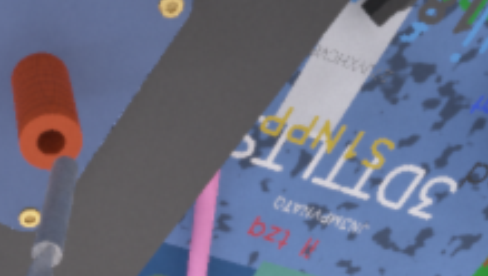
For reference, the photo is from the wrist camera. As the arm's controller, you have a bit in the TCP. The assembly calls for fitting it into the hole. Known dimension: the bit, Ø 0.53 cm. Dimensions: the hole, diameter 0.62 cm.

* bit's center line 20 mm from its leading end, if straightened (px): (76, 224)
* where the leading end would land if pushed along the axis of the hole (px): (58, 131)
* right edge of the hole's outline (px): (65, 139)
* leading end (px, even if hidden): (65, 166)
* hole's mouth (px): (51, 142)
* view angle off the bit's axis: 28°
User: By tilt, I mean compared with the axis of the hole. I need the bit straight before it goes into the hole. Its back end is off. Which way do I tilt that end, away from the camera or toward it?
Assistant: Away from the camera.
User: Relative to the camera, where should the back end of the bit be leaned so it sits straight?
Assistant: Away from the camera
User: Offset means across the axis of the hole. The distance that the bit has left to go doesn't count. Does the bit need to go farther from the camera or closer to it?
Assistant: Farther from the camera, by 2 mm.
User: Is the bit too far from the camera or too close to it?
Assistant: Too close to the camera, by 2 mm.
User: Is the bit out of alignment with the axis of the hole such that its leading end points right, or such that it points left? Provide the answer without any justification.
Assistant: right
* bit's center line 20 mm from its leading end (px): (54, 217)
